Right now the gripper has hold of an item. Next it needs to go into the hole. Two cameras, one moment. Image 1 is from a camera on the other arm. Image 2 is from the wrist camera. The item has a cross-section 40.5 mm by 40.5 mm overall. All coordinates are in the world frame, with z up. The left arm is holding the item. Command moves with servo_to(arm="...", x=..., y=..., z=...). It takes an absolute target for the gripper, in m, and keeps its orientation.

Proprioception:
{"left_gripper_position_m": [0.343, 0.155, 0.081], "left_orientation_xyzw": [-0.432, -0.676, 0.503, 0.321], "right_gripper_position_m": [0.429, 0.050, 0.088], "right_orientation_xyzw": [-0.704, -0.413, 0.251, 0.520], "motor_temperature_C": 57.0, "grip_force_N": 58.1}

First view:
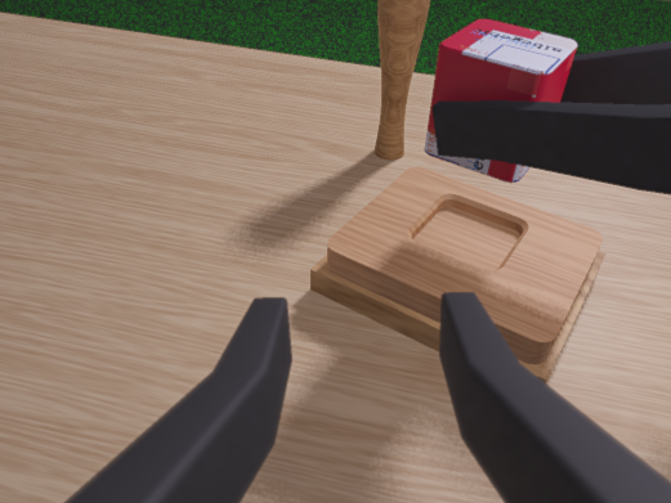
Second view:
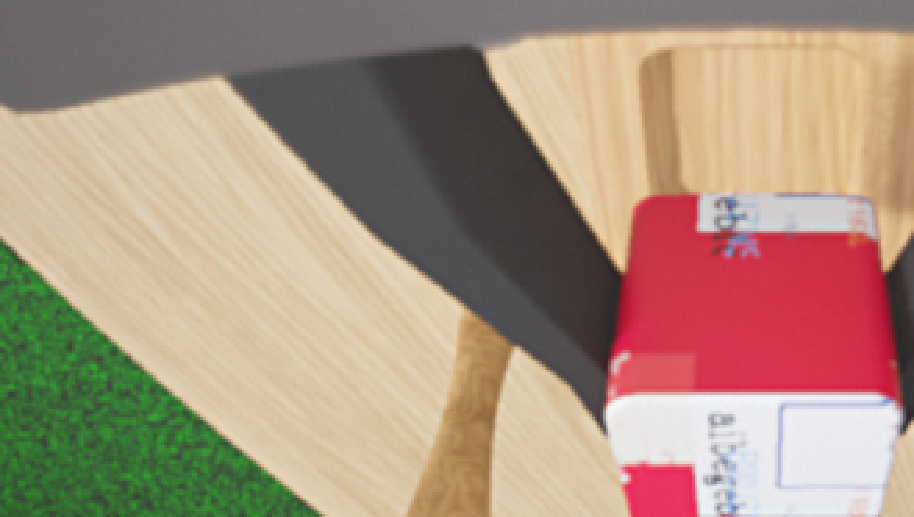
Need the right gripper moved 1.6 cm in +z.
servo_to(arm="right", x=0.429, y=0.050, z=0.104)
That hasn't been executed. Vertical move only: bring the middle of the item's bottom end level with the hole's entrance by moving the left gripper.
servo_to(arm="left", x=0.343, y=0.155, z=0.040)
